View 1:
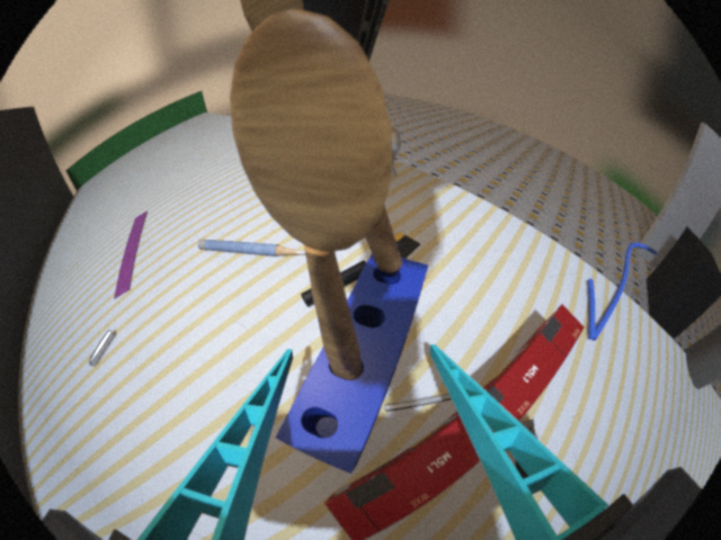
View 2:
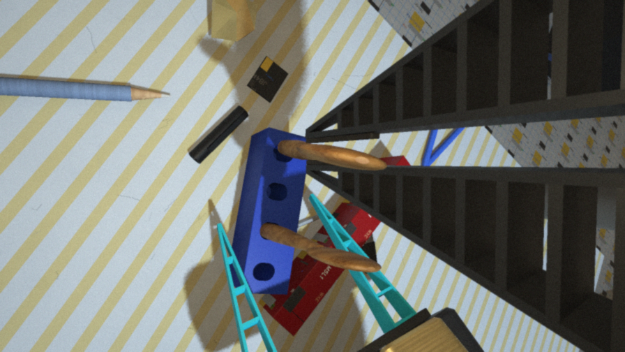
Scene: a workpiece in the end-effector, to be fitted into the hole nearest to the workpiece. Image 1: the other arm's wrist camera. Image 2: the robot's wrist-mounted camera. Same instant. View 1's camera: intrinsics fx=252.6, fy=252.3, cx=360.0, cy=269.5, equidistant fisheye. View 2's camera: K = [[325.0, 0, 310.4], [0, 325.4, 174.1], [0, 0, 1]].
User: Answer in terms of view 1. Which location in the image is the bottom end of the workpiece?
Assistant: [391, 267]
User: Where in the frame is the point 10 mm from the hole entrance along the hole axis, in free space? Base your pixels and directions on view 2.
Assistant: [289, 152]
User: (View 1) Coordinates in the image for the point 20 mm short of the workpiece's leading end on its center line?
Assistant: [382, 244]
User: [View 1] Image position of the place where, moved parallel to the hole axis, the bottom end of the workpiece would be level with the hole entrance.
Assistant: [390, 270]
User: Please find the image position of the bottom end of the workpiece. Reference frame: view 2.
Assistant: [286, 147]
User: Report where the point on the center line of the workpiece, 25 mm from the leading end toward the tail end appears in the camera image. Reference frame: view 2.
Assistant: [292, 148]
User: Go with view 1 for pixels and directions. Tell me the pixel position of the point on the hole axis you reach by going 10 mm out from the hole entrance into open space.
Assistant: [388, 262]
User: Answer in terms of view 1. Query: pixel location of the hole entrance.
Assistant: [387, 274]
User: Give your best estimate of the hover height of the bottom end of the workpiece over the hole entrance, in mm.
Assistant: 2.1
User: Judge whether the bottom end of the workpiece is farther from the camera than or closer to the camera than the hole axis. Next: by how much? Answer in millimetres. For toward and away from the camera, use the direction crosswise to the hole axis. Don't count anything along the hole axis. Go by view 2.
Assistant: 2.5 mm farther
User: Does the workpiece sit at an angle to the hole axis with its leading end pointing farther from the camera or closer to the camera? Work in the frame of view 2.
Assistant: Farther
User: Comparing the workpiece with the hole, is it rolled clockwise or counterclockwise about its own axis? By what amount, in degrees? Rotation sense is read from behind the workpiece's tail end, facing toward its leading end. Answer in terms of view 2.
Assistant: 0 deg
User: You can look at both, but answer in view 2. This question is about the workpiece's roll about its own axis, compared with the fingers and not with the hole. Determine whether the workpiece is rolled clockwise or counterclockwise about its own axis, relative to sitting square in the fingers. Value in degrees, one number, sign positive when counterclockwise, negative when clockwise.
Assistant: -12
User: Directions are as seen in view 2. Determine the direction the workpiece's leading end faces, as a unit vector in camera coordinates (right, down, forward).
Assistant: [-0.20, -0.10, 0.97]
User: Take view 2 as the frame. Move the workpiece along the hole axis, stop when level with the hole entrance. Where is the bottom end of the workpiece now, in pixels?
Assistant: [285, 148]
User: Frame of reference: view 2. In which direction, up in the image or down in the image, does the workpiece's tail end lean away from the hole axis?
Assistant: Down
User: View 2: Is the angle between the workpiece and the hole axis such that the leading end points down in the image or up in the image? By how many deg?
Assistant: 3 deg up
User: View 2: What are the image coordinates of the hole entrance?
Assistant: [283, 153]
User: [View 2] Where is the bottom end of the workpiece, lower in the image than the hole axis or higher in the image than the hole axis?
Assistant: Higher
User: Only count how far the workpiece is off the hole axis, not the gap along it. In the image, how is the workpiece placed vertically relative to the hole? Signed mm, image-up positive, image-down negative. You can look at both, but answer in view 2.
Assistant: +3.1 mm
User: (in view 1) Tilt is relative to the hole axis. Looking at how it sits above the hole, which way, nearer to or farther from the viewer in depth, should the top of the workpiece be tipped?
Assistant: Away from the viewer
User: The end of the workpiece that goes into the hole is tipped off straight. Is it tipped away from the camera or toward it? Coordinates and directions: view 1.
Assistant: away
